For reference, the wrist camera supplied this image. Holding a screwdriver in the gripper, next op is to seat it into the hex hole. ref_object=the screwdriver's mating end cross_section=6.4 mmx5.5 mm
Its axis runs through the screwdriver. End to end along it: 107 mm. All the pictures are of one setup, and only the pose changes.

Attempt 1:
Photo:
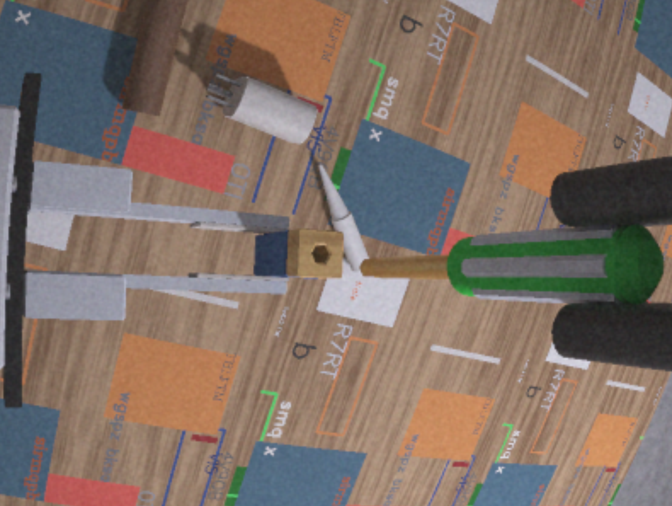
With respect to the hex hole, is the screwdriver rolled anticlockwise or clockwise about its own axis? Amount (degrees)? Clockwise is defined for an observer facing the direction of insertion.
2 degrees clockwise
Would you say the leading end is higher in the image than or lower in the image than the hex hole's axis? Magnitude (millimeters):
5 mm lower
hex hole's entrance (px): [321, 253]
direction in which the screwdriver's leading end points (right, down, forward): [-0.37, 0.00, 0.93]

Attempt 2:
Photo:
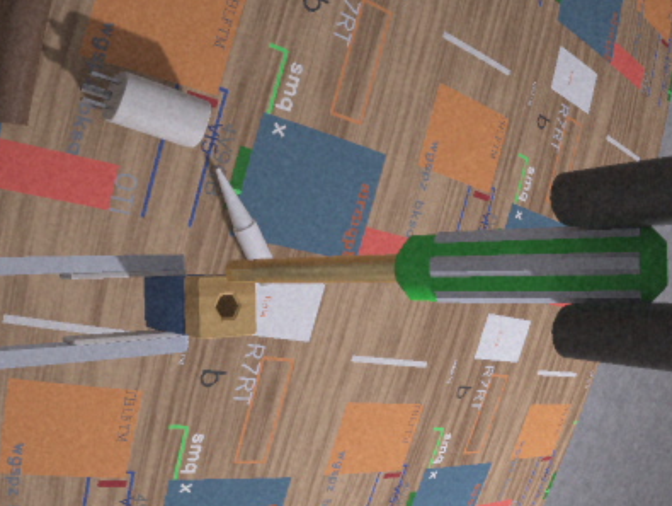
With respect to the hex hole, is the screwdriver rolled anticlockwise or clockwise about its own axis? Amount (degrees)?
10 degrees clockwise
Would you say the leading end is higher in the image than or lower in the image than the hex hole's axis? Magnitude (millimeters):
9 mm higher
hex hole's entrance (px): [227, 306]
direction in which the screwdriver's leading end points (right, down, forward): [-0.81, 0.01, 0.59]

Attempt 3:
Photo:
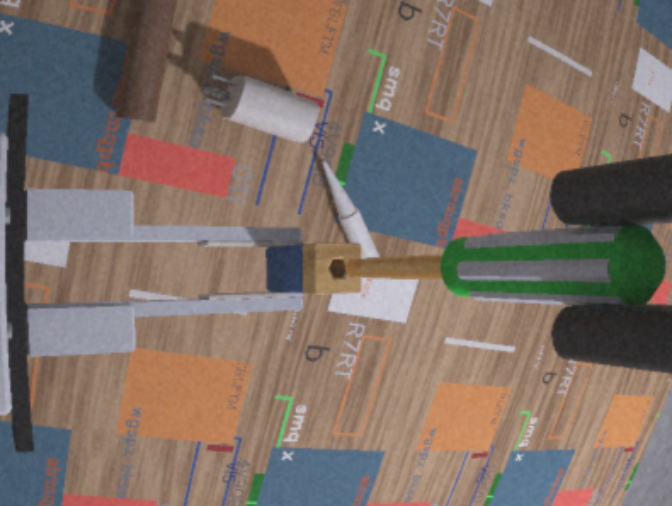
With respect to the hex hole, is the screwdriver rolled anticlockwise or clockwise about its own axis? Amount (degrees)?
0 degrees
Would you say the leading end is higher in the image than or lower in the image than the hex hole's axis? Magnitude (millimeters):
0 mm
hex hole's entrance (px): [338, 268]
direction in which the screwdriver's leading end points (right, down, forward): [-0.43, 0.00, 0.90]
